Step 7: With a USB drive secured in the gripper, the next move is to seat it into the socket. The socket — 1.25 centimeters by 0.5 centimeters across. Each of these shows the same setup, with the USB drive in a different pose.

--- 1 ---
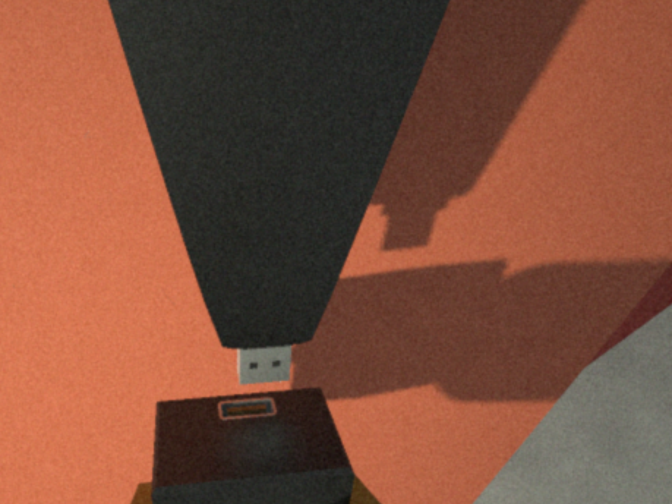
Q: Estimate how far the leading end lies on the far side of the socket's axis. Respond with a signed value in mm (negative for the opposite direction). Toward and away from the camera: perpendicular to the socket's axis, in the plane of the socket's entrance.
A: 2.5

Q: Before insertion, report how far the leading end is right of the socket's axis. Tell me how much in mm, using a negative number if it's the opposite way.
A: 3.9

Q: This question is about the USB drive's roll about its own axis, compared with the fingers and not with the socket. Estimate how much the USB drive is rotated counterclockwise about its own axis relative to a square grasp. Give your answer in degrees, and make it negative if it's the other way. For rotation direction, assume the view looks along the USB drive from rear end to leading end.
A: 0

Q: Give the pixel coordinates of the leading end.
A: (263, 377)

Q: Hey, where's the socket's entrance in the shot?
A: (247, 408)

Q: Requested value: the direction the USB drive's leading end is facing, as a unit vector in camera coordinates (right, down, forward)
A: [0.01, 0.82, 0.57]

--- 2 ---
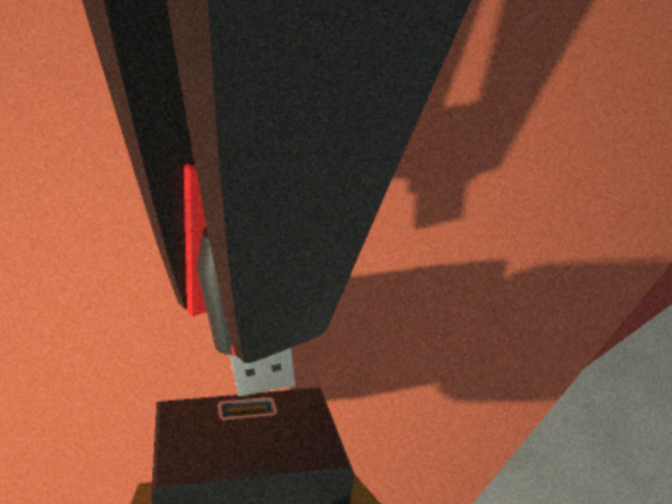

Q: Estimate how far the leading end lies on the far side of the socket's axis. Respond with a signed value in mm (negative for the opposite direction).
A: -9.5

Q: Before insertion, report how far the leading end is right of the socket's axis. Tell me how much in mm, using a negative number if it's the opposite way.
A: 4.2

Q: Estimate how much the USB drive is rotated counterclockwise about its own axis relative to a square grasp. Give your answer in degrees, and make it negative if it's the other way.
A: -29

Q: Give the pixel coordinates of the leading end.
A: (265, 384)

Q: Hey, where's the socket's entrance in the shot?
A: (247, 408)

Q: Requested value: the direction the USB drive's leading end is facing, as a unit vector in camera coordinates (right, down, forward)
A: [0.16, 0.83, 0.54]

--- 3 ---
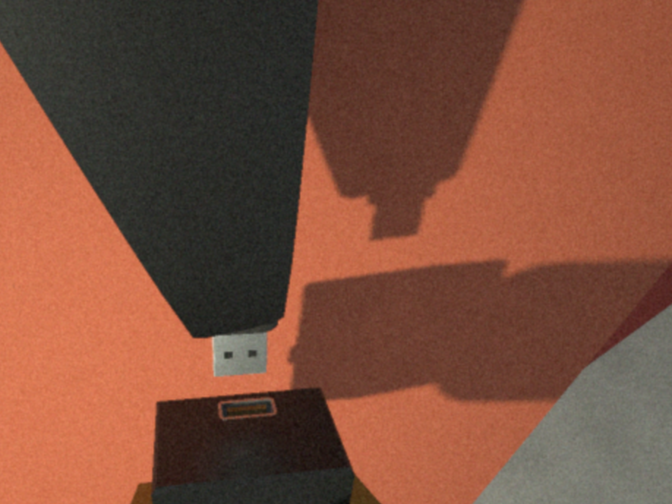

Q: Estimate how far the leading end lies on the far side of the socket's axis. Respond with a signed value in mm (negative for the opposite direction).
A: -0.2

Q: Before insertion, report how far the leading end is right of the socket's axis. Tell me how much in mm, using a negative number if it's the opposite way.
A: -1.6

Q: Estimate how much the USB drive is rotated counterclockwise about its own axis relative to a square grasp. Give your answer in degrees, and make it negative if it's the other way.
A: 0

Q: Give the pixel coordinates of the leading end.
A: (239, 369)

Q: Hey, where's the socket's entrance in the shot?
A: (247, 408)

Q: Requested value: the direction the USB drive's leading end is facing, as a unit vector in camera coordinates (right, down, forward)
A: [0.01, 0.87, 0.50]

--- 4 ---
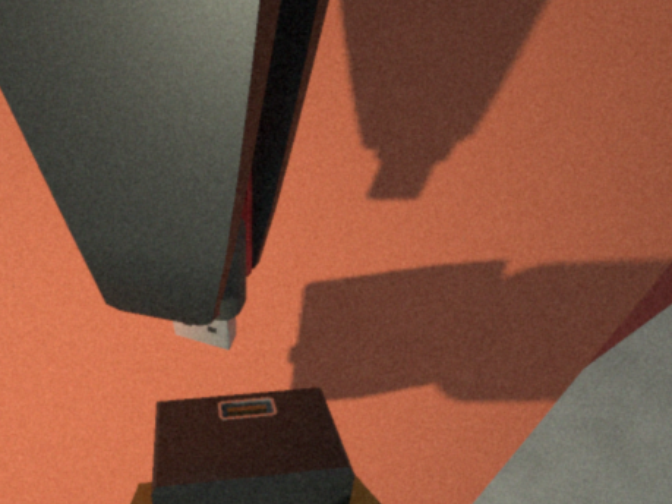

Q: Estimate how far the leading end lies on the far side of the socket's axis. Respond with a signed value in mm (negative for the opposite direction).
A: -5.0

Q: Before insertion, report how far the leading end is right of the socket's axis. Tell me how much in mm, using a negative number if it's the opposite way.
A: -8.5

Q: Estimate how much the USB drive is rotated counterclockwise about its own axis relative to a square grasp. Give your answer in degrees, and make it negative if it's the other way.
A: 1

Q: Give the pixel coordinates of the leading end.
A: (206, 334)

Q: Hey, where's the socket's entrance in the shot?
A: (247, 408)

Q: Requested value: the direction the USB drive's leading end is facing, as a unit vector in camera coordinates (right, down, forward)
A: [0.01, 0.60, 0.80]

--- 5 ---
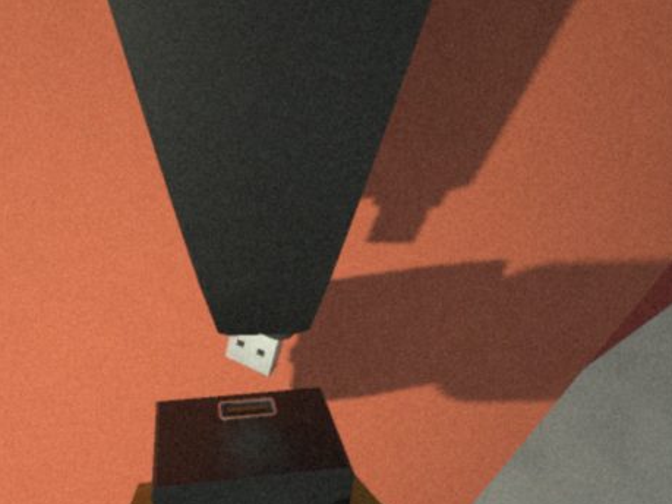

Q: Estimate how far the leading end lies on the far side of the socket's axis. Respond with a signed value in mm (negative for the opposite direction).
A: 5.0

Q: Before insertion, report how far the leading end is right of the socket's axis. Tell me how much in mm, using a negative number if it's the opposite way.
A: 1.0

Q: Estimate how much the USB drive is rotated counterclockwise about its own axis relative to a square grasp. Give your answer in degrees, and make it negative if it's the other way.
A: -30

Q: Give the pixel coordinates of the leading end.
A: (250, 361)

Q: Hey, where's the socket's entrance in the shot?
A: (247, 408)

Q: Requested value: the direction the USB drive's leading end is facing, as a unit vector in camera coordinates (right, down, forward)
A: [-0.17, 0.81, 0.57]

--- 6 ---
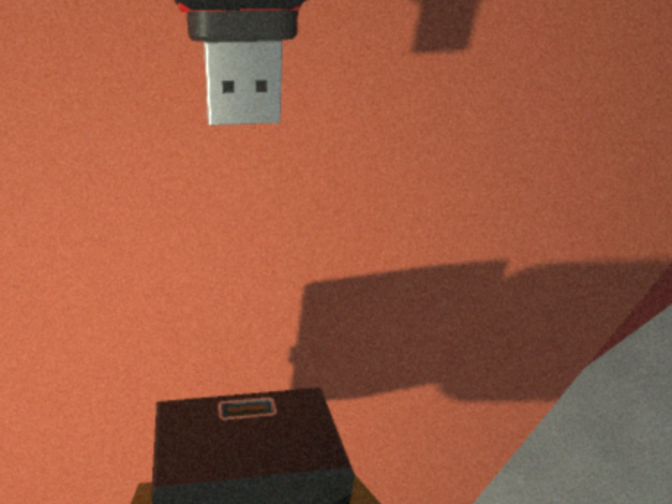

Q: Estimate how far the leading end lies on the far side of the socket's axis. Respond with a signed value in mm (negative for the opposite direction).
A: 0.0

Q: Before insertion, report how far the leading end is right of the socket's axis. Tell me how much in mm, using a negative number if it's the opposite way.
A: 0.0

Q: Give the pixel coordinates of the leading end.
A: (243, 122)

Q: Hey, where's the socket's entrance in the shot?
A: (247, 408)

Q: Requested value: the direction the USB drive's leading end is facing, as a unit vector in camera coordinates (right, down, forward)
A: [0.01, 0.84, 0.54]

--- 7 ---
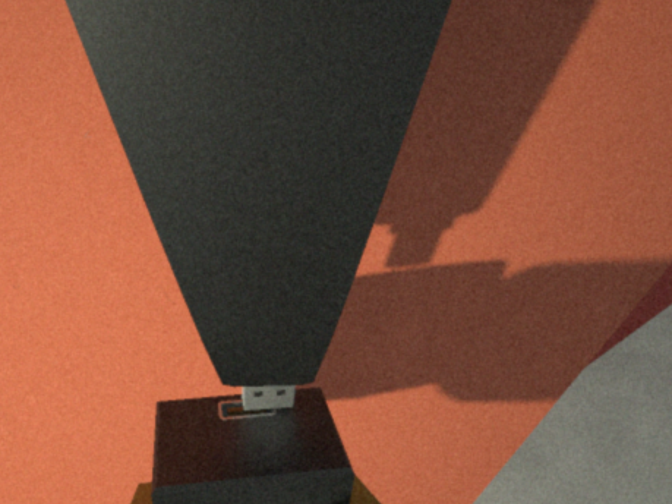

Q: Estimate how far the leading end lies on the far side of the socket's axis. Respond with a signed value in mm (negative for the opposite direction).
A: 0.9

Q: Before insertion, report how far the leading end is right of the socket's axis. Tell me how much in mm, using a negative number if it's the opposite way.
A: 5.0

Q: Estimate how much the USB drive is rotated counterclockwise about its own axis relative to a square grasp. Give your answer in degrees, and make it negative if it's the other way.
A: 6

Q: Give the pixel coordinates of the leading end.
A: (267, 401)

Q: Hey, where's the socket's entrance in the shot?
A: (247, 408)

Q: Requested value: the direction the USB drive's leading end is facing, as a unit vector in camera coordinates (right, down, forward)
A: [0.00, 0.76, 0.65]

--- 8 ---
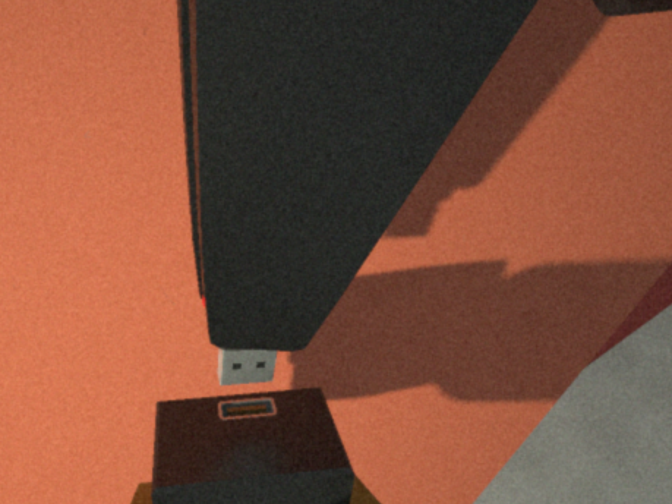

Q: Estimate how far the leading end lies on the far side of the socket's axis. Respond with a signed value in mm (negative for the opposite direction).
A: -2.7

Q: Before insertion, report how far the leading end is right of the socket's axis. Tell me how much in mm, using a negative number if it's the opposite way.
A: -0.4

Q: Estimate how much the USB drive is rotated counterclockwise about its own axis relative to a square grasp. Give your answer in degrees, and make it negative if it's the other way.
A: 0

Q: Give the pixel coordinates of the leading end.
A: (245, 377)

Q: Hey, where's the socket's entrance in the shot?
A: (247, 408)

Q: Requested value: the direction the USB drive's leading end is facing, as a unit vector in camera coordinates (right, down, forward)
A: [-0.07, 0.79, 0.61]
